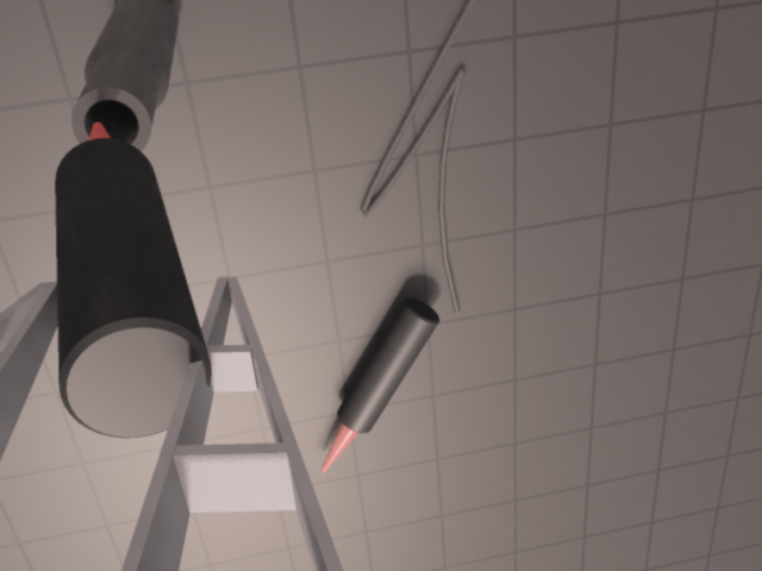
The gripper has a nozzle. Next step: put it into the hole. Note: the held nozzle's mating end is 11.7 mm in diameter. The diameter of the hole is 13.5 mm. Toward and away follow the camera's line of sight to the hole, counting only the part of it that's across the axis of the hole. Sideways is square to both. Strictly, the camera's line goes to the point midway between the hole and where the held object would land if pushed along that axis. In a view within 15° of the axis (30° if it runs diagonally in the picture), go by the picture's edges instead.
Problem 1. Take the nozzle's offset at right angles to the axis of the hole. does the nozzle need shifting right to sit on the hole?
yes
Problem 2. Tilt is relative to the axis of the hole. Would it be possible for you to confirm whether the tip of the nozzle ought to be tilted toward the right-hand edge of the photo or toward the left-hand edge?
It ought to be tilted toward the right-hand edge.
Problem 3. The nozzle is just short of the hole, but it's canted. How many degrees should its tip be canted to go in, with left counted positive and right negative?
-9°
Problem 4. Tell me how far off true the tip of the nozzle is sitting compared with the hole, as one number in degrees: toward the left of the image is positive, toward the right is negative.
9°
